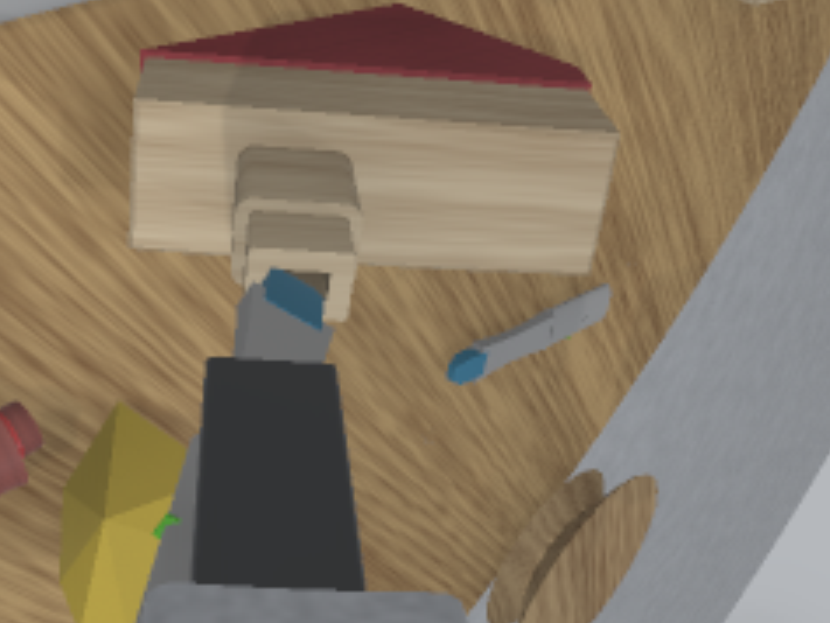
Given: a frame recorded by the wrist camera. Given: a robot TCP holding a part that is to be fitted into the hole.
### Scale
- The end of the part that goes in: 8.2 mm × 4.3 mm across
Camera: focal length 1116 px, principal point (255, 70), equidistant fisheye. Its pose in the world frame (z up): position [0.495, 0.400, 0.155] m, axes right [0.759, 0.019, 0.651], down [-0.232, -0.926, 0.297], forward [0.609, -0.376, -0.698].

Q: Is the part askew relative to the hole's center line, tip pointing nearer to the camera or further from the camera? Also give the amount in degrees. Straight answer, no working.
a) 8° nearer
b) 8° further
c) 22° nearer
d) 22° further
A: b
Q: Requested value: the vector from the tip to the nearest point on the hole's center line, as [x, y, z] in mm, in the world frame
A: [0.9, -3.1, 1.0]
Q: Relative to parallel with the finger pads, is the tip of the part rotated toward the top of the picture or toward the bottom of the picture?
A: Down
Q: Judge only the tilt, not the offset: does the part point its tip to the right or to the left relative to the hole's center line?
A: Right
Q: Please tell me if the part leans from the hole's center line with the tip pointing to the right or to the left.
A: Right
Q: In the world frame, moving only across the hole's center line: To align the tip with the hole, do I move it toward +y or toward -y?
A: -y
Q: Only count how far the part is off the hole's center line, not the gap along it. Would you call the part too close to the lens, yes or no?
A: Yes
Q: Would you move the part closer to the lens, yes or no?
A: No
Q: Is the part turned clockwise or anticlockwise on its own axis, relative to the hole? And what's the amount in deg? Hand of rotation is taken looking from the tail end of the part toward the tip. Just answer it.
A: Clockwise, 26°
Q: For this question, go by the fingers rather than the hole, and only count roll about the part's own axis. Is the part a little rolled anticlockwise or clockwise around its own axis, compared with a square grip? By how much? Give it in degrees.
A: Clockwise, 25°
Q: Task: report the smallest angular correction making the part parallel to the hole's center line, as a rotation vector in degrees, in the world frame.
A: [6, 6, 4]
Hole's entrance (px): (298, 285)
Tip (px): (291, 285)
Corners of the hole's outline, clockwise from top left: (269, 268), (330, 272), (327, 301), (267, 297)
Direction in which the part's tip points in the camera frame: [0.10, -0.21, 0.97]
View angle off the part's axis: 23°
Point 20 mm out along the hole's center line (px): (304, 365)
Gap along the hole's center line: 5.3 mm
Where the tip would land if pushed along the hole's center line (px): (290, 265)
